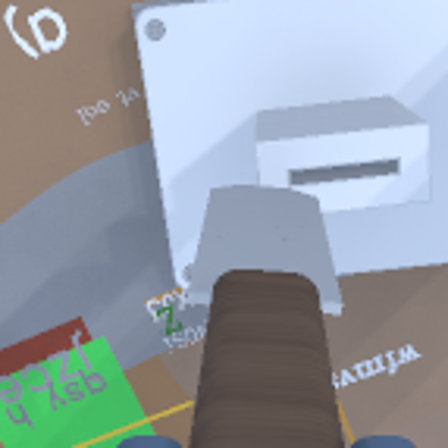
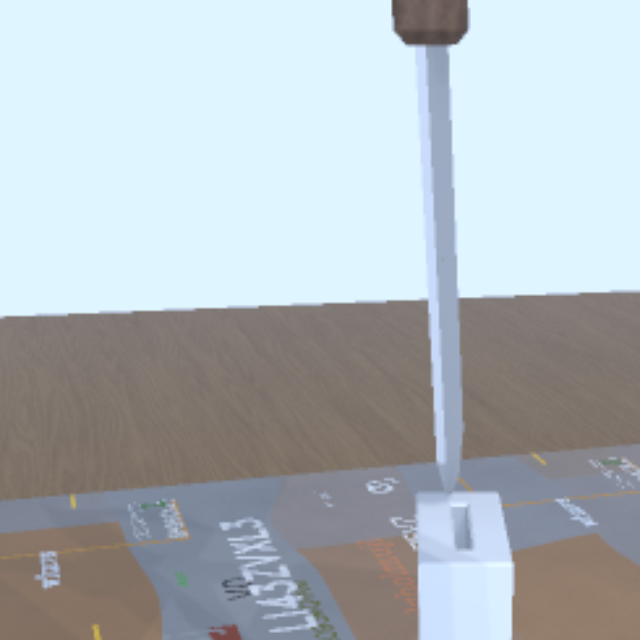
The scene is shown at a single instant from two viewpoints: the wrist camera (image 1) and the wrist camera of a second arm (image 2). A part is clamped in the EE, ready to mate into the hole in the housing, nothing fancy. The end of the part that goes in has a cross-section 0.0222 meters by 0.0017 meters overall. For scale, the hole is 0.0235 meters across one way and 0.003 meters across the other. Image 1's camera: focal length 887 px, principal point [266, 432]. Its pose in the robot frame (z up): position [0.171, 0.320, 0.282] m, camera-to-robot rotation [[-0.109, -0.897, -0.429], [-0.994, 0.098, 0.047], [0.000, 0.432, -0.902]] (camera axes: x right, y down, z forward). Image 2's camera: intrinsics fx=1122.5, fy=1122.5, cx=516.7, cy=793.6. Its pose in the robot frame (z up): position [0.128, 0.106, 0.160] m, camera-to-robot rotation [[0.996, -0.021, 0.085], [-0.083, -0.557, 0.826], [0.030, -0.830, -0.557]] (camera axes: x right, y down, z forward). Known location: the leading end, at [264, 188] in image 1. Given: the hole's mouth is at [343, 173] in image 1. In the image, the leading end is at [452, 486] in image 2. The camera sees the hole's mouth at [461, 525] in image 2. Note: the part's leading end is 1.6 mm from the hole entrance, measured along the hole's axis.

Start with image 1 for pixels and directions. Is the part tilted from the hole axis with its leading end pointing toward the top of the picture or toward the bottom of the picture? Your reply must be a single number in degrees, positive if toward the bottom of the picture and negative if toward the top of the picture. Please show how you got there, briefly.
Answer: Leading end at [264, 188]
50 mm back along its center line: [264, 256]
If it were straight, that would be at [263, 244]
The difference has a component of 12.8 px toward the bottom of the picture
At about 6.0 px/mm, that's 12.8 / 6.0 = 2.1 mm
Its rear end leans asin(2.1 / 50) = 2° that way, so its leading end points toward the top of the picture
Answer: -2
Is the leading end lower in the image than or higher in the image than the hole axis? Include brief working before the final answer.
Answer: Leading end at [264, 188], hole at [343, 173]
Gap along the axis ≈ 1.6 mm
Pushed straight in, it lands at [264, 187]
Its miss has a component of 13.9 px toward the bottom of the picture
Scale that way ≈ 4.74 px/mm
Offset = 13.9 / 4.74 = 2.9 mm
Answer: Lower
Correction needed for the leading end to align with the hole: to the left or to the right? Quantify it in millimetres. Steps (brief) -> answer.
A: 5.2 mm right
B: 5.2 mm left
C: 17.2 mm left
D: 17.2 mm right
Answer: Leading end at [264, 188], hole at [343, 173]
Gap along the axis ≈ 1.6 mm
Pushed straight in, it lands at [264, 187]
Its miss has a component of 79.5 px to the left
Scale that way ≈ 4.62 px/mm
Offset = 79.5 / 4.62 = 17.2 mm
Answer: D
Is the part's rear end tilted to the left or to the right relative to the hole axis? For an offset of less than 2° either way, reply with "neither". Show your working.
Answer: Leading end at [264, 188]
50 mm back along its center line: [264, 256]
If it were straight, that would be at [263, 244]
The difference has a component of 1.1 px to the right
At about 6.06 px/mm, that's 1.1 / 6.06 = 0.2 mm
Its rear end leans asin(0.2 / 50) = 0° that way
Answer: neither
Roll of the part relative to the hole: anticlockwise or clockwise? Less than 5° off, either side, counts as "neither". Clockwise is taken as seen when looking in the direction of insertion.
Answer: Clockwise
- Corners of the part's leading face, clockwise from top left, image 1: [239, 184], [289, 188], [288, 192], [239, 188]
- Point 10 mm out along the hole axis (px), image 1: [347, 181]
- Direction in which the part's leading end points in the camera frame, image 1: [0.00, -0.47, 0.88]
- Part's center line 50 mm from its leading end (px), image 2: [439, 202]
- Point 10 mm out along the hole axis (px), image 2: [461, 472]
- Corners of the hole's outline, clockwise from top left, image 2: [451, 503], [466, 503], [472, 549], [455, 549]
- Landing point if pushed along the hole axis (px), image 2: [452, 493]
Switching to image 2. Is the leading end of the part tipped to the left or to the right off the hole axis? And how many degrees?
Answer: Right, 2°
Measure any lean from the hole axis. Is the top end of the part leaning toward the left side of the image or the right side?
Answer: Left side
